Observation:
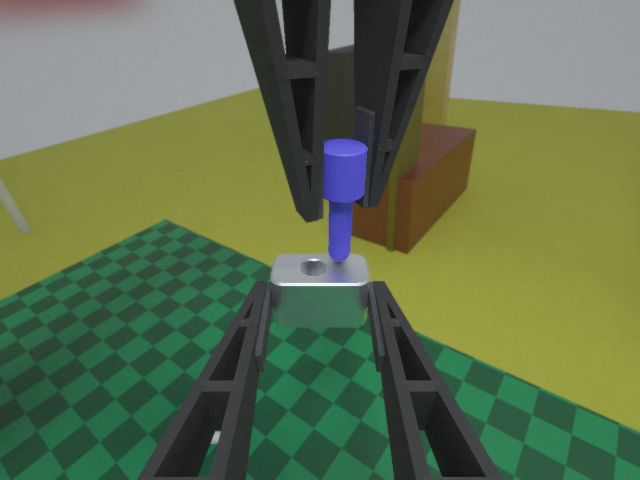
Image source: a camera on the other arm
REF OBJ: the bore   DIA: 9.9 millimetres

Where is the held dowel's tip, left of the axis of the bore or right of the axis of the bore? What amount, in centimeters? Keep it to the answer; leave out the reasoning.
0.94 cm right

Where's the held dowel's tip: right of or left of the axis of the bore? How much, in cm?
0.94 cm right

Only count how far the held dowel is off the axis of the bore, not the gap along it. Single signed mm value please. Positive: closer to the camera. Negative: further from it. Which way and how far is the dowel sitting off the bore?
-4.2

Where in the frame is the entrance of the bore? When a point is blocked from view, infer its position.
(313, 267)

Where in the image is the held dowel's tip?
(338, 259)

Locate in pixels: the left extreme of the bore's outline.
(300, 267)

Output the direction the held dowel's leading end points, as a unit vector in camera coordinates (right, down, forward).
[0.00, 0.84, 0.55]

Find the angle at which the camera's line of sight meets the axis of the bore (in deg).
52

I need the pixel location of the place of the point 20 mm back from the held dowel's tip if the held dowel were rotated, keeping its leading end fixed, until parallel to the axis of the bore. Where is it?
(340, 213)

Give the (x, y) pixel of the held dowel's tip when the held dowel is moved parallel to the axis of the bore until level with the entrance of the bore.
(338, 260)
